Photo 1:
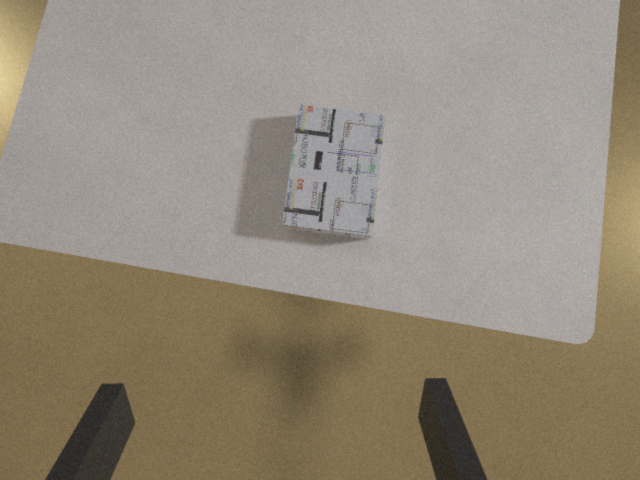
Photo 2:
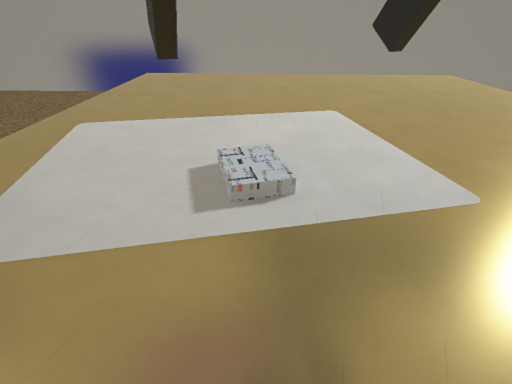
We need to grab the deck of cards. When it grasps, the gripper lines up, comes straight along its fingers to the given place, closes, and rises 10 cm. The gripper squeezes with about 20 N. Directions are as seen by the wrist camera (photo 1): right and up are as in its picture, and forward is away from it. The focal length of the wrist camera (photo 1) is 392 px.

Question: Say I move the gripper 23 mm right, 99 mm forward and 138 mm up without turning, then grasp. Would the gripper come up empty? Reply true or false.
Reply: true
